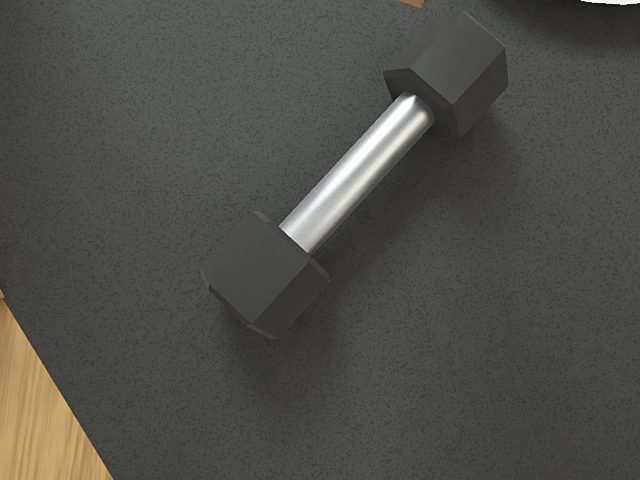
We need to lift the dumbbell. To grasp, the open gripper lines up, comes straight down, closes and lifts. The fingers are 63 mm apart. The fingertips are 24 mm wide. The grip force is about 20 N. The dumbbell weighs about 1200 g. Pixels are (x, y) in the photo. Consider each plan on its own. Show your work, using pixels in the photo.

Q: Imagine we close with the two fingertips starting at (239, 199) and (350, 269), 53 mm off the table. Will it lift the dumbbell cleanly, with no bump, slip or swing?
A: Way in: clear.
Between the pads: nothing. They close 4 mm short of it.
Answer: No

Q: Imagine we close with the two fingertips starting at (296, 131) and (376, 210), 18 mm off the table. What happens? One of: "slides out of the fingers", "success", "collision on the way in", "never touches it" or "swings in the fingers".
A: Way in: clear.
The fingers overlap it by 19 mm from their tips.
Width at the pads: 23 mm
Once gripped, the pads press on it head-on.
Weight: about 1200 g
Center of mass: (356, 174), 5 mm horizontally from the middle of where it's gripped
The pads can hold that.
Answer: success

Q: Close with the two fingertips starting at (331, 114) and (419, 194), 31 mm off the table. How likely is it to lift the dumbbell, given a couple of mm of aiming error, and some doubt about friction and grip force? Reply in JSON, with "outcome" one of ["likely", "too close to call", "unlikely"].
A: Way in: clear.
The fingers overlap it by 5 mm from their tips.
They meet a corner or a slope.
That's too steep for friction to hold.
Answer: {"outcome": "unlikely"}

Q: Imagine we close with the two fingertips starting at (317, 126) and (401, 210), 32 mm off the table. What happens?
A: Way in: clear.
The fingers overlap it by 5 mm from their tips.
They meet a corner or a slope.
That's too steep for friction to hold.
Answer: It slips out of the fingers as they lift.

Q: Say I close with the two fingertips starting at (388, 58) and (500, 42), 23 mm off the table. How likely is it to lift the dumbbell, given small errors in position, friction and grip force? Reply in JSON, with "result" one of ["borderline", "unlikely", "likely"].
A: Way in: a finger hits the dumbbell at (394, 69).
Answer: {"result": "unlikely"}
